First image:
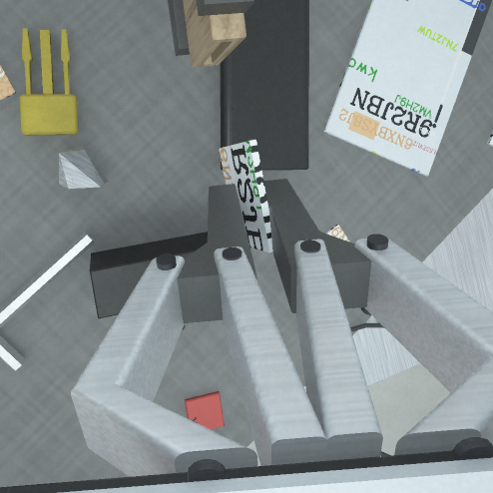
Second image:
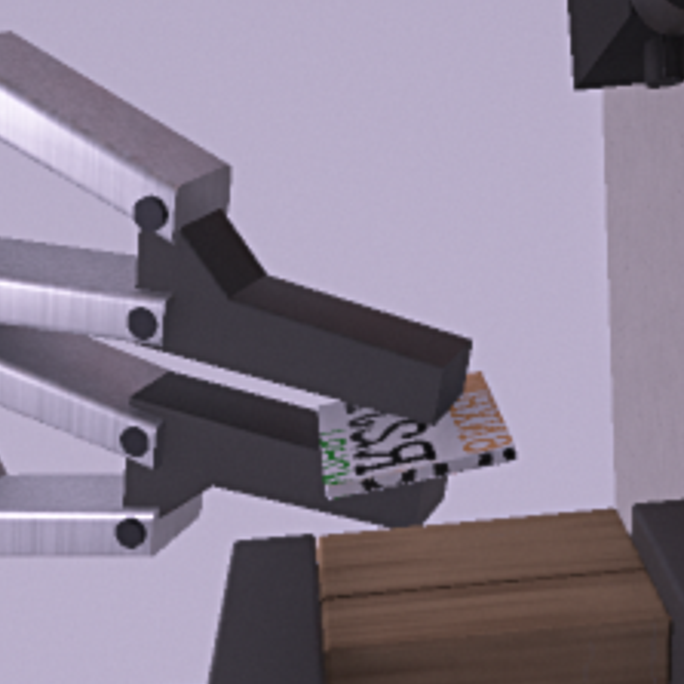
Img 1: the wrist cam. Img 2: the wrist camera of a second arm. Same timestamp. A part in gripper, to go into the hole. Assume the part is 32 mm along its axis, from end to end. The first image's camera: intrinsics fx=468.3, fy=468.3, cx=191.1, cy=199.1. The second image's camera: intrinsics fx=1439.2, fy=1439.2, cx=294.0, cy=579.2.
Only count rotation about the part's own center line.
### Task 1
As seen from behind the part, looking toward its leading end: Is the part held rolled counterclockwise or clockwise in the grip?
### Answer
clockwise
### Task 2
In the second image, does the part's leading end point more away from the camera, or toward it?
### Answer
toward
